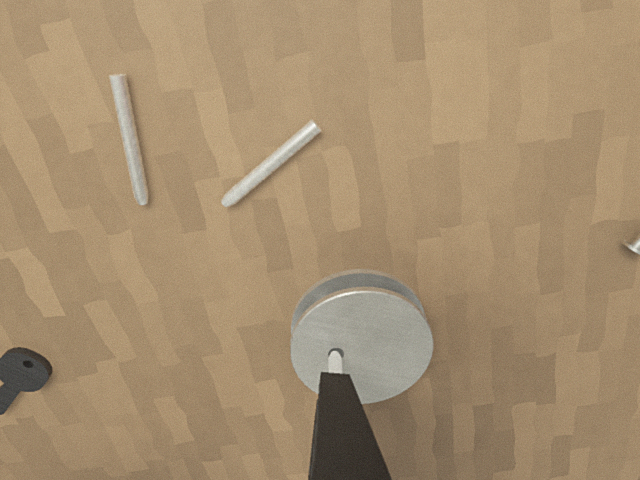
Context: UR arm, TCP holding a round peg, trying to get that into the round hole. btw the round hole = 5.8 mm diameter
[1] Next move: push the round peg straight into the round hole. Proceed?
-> No. Tilt the round peg's rear end 3 deg away from the viewer, pivoting on its tip. Shift the round peg 0.5 mm to the right and 1.6 mm away from the viewer. Then push it straight in.

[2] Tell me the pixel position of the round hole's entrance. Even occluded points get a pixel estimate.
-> (336, 354)

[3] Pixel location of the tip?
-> (334, 354)

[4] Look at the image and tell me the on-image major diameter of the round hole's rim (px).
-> 16

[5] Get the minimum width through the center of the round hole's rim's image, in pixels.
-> 13

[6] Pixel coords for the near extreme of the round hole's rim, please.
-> (335, 347)

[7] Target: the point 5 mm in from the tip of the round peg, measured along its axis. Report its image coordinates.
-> (335, 363)

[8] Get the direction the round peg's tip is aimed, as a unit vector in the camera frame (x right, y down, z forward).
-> [0.00, -0.40, 0.92]

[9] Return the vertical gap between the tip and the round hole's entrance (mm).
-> 1.8

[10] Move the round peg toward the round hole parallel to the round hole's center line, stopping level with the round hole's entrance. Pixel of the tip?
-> (334, 350)
